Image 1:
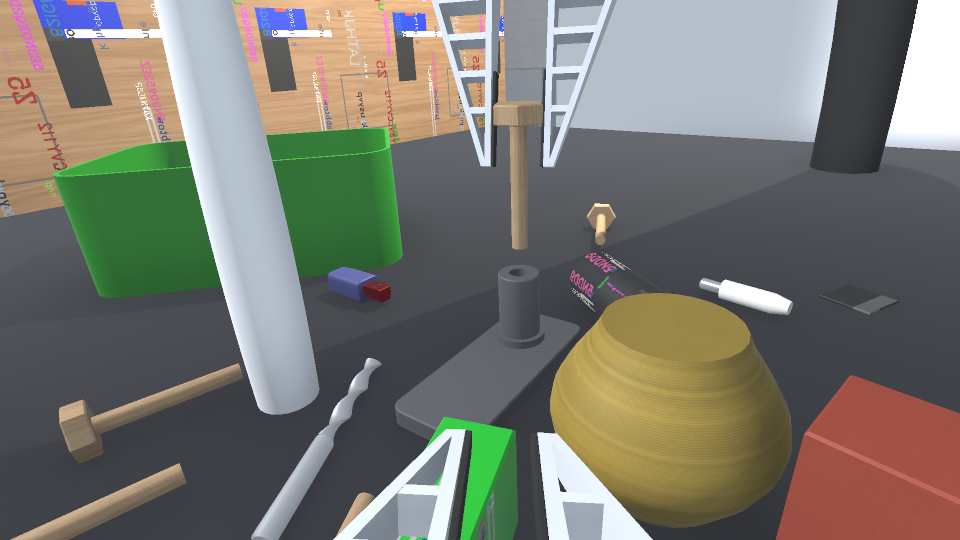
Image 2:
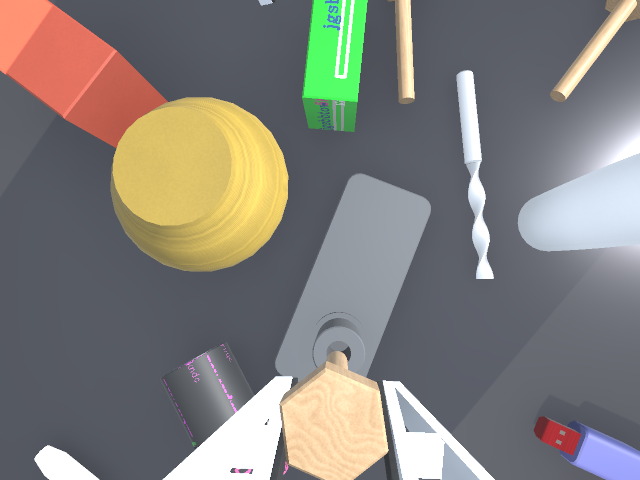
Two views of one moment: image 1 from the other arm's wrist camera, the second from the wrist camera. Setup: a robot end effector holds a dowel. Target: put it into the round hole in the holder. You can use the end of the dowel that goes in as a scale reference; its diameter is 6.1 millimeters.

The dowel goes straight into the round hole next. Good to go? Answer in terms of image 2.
Yes. It's lined up and straight, so push it straight in.

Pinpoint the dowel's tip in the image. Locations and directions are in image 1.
x=519, y=246

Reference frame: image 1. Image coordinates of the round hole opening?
x=518, y=272

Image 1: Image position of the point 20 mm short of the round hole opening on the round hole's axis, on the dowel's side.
x=517, y=223

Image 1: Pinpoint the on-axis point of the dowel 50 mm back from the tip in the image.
x=518, y=111

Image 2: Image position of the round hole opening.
x=338, y=353

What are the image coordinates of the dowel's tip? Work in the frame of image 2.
x=336, y=361

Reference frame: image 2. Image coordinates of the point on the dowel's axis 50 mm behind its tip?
x=333, y=422

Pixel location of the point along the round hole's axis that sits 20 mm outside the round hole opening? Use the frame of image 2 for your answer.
x=338, y=367

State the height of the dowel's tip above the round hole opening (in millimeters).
10.6 mm

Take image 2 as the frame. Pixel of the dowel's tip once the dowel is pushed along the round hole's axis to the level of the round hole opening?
x=337, y=354

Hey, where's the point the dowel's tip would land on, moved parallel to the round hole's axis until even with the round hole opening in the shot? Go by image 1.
x=520, y=272

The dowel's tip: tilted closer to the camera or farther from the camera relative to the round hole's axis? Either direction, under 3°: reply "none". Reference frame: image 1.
none
